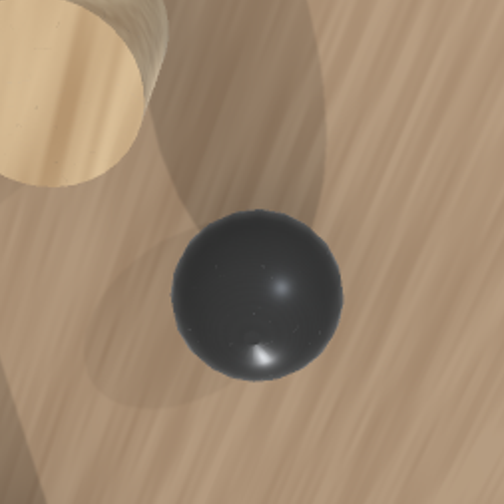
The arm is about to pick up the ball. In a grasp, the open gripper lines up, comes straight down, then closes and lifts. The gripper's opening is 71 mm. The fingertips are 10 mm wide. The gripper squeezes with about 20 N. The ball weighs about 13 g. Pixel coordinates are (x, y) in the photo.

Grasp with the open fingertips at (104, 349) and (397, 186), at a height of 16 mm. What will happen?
It's held firmly, and lifts cleanly.
